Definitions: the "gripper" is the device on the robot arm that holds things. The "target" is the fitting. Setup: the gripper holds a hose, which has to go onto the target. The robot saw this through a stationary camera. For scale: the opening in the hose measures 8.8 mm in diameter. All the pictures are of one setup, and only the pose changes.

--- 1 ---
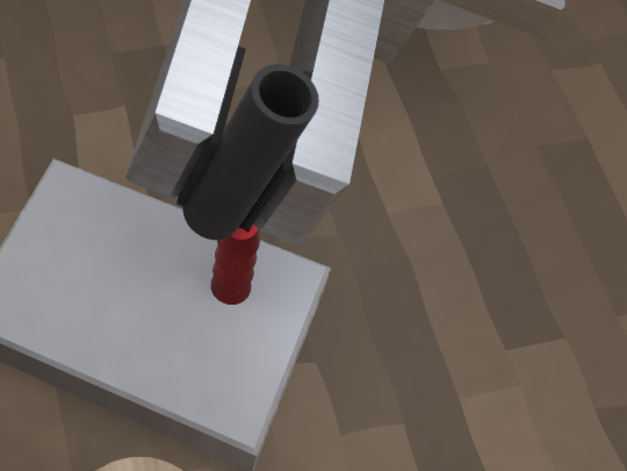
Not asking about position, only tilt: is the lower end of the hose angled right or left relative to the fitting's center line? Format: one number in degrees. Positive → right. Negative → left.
-13

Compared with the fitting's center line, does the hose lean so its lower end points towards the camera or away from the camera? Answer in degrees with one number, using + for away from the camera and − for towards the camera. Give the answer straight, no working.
2
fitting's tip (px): (240, 224)
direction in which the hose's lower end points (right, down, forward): [-0.24, 0.55, 0.80]

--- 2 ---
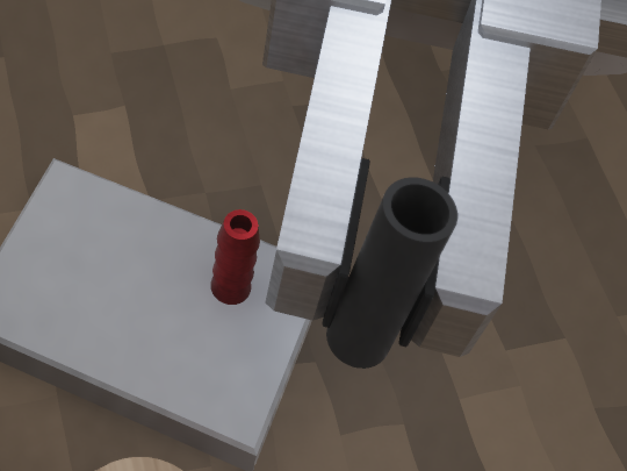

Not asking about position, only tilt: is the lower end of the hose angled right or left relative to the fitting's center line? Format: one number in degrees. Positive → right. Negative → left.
-3

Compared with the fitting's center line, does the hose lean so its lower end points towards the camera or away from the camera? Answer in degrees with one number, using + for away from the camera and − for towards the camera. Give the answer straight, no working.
-2

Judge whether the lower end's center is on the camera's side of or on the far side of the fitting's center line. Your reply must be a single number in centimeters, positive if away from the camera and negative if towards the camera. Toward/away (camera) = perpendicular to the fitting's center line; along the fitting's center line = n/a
-1.77
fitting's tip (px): (240, 224)
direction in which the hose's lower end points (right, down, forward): [-0.09, 0.64, 0.77]

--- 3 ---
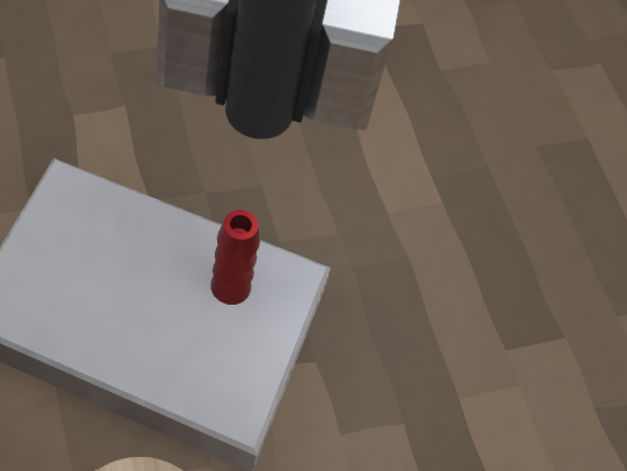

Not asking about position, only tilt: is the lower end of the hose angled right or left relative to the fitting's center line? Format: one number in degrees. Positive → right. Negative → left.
0

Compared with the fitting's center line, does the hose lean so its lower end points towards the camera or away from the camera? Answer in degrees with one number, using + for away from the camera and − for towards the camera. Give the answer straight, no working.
0

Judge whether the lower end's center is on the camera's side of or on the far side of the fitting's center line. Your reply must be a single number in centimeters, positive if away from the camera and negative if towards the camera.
0.00
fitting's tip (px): (240, 224)
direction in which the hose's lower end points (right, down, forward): [-0.03, 0.62, 0.78]
